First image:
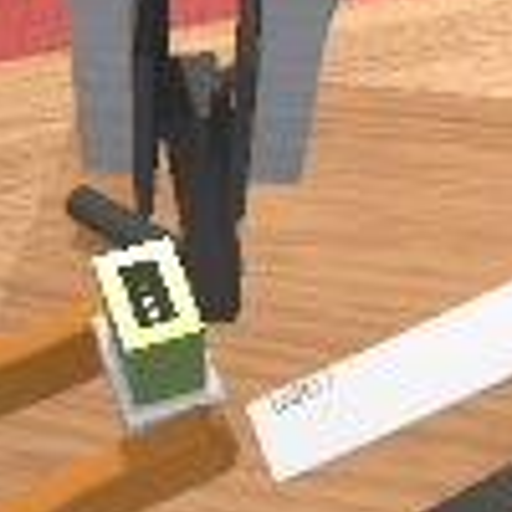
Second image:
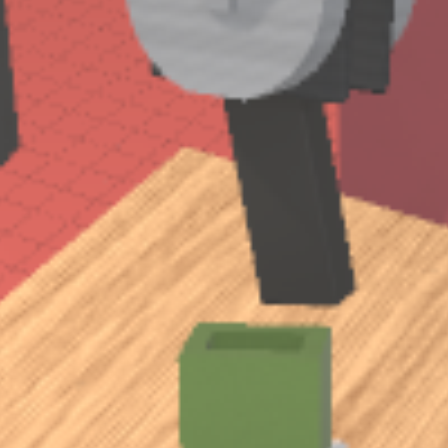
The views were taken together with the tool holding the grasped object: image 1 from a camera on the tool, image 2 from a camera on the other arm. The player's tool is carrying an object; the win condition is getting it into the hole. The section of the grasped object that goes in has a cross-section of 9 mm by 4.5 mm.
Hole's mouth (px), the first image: (147, 292)
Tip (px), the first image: (220, 293)
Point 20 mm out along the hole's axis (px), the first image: (131, 175)
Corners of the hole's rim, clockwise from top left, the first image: (115, 267), (155, 256), (180, 318), (138, 330)
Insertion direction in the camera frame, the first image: [0.08, 0.61, 0.79]
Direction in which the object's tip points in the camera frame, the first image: [0.15, 0.71, 0.69]
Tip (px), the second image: (309, 297)
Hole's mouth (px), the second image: (256, 340)
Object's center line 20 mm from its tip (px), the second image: (274, 107)
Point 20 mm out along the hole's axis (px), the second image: (252, 139)
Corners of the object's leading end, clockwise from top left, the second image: (259, 305), (282, 288), (358, 290), (337, 307)
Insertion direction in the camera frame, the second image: [0.00, 0.98, 0.19]
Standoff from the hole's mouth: 2 mm
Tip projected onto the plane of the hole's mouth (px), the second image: (309, 315)
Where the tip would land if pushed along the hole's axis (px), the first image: (221, 303)
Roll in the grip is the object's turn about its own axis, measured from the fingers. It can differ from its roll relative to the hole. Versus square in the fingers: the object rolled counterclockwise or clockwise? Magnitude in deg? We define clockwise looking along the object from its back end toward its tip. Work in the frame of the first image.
Clockwise, 1.3°
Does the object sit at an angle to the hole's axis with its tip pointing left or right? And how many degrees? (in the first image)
Right, 3.6°
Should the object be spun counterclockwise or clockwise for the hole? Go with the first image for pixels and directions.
Counterclockwise
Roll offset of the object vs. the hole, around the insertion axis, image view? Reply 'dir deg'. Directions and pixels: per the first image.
cw 21.5
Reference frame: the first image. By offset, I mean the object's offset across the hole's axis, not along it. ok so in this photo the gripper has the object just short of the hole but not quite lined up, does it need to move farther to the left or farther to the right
farther to the left
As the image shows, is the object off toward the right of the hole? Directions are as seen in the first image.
Yes
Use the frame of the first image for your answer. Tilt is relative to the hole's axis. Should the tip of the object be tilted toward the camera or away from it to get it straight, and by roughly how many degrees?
Away from the camera, 8.5°
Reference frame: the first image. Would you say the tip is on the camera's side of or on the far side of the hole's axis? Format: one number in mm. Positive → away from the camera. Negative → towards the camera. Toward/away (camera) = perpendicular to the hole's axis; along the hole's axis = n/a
-2
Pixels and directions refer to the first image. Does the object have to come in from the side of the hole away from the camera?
No
